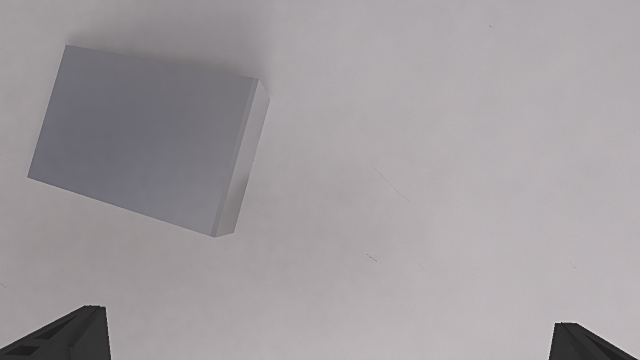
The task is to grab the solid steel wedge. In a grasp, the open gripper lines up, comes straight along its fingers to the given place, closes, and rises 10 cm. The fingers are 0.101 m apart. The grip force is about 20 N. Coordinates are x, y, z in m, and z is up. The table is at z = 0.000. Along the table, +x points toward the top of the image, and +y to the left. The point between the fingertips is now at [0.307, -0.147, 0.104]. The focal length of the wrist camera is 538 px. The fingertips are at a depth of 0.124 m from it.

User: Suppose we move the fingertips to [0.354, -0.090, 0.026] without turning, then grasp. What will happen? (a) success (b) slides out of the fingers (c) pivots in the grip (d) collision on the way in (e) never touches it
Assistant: b

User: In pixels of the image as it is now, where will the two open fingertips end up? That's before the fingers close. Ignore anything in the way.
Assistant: [48, 161] and [311, 169]

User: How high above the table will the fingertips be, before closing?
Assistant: 0.026 m

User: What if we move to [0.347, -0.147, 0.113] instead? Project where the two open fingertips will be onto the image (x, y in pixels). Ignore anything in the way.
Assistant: [97, 161] and [560, 175]

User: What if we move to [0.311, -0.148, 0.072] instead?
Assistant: [158, 295] and [505, 307]

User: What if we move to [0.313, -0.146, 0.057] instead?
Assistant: [168, 280] and [486, 291]

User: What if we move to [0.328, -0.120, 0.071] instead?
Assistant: [68, 236] and [410, 247]

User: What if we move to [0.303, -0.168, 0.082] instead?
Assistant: [219, 331] and [593, 344]
